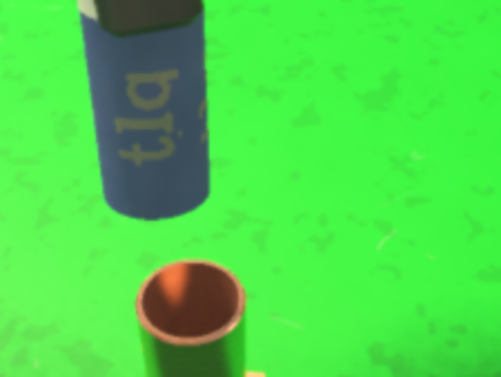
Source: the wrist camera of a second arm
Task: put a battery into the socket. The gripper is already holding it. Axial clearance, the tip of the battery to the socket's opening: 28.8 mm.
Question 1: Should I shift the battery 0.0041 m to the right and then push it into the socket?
No. Tilt the battery's back end 10° nearer to the camera, pivoting on its bottom. Then make that move, and push it straight in.
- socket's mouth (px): [190, 298]
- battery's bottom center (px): [157, 191]
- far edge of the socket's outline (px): [186, 263]
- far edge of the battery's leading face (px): [155, 165]
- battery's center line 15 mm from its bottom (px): [150, 112]
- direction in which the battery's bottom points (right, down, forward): [0.01, 0.82, 0.57]
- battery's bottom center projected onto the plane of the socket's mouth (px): [169, 300]
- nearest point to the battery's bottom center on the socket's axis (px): [181, 189]
